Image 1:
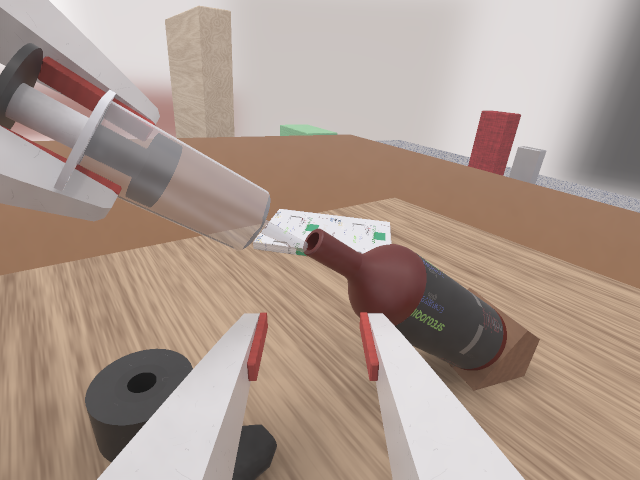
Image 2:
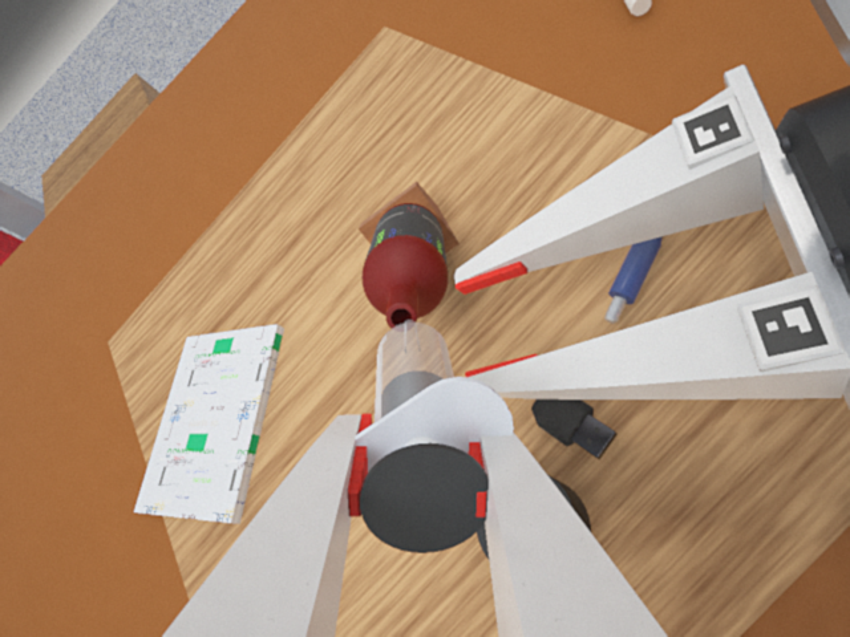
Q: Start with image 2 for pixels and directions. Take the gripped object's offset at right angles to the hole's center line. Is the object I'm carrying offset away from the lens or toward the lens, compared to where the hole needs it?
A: It's offset away from the lens.
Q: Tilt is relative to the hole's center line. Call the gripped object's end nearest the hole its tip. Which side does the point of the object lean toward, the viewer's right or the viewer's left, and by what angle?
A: The viewer's left, 3°
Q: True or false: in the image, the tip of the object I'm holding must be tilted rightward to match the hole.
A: True
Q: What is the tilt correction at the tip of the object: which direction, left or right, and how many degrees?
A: Right, 3°
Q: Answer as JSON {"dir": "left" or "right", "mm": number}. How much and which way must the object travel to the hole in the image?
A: {"dir": "left", "mm": 3.0}
